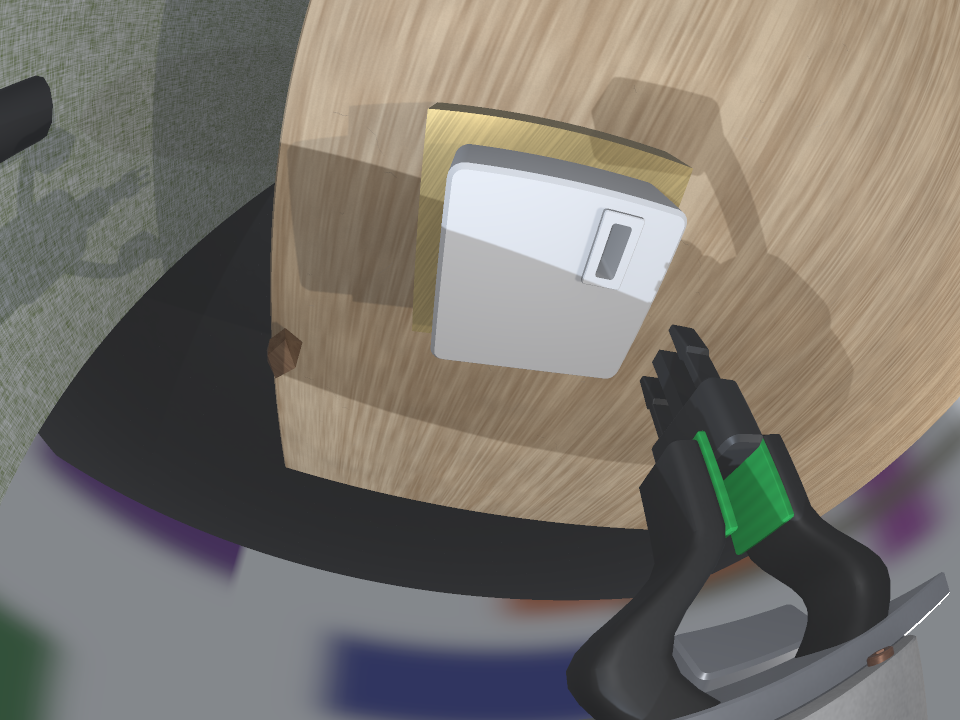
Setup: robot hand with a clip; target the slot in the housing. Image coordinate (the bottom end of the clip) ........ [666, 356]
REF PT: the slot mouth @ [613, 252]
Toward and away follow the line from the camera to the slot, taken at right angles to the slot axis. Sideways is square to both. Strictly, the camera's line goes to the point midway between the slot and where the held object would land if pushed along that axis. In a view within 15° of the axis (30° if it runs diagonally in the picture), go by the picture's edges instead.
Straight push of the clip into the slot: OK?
Yes. It's lined up and straight, so push it straight in.
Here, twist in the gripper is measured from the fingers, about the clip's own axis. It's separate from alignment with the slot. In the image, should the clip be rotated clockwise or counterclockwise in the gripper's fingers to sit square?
counterclockwise
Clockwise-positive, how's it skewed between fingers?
+7°
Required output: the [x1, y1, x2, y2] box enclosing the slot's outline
[594, 222, 632, 280]
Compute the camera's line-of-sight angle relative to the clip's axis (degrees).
49
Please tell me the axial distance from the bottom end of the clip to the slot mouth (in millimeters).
54
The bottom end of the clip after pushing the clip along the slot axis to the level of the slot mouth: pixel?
[613, 252]
